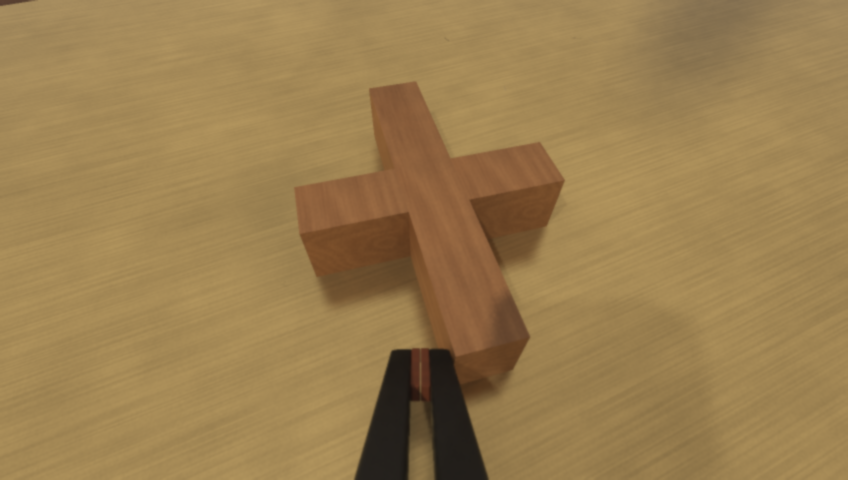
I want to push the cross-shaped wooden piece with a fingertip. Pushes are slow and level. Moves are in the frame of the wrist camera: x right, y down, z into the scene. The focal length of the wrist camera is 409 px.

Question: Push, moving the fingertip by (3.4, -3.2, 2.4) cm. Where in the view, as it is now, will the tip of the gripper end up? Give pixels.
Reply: (517, 246)

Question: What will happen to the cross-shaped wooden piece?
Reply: It slides, and turns counterclockwise by about 35° (seen from above).

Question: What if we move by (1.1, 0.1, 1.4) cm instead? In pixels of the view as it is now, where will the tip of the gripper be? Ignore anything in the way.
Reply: (454, 344)

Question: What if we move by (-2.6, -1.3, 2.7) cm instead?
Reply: (349, 299)
